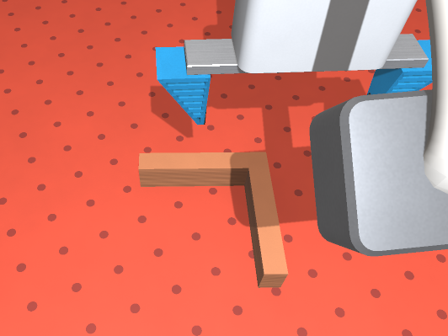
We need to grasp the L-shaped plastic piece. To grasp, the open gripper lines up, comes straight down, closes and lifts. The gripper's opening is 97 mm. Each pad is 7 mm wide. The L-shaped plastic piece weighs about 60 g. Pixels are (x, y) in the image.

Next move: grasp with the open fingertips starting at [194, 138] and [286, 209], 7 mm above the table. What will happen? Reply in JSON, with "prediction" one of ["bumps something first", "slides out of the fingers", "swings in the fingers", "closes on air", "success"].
{"prediction": "slides out of the fingers"}
